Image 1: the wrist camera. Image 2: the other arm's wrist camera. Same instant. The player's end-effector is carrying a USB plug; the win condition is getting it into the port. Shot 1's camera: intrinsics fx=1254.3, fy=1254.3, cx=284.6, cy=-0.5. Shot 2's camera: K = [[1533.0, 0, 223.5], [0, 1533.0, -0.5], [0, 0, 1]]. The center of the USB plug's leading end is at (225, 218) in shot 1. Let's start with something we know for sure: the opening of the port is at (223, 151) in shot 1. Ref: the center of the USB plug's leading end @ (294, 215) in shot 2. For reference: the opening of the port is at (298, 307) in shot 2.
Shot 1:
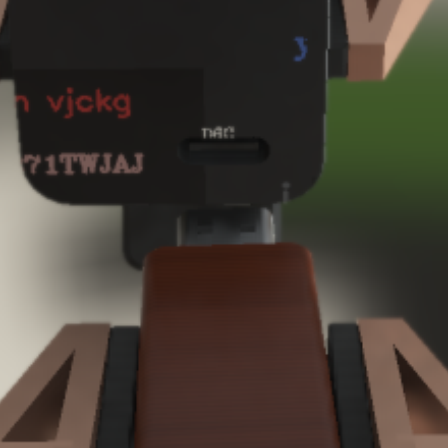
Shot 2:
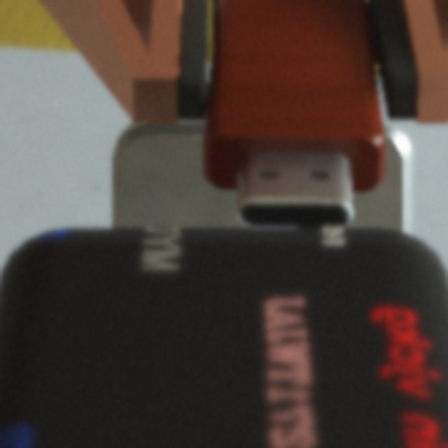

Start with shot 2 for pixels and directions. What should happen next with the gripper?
It's lined up and straight, so slide it straight in.
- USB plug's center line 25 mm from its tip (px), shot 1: (235, 426)
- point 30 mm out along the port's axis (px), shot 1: (221, 367)
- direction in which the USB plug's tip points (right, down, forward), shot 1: [-0.07, -0.42, 0.90]
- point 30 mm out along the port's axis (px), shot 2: (282, 91)
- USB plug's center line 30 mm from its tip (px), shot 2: (292, 33)
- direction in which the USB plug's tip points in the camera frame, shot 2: [-0.03, 0.41, -0.91]
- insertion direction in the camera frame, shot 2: [0.00, 0.41, -0.91]
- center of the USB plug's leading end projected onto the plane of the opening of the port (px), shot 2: (301, 305)
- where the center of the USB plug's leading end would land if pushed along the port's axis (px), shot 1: (225, 152)
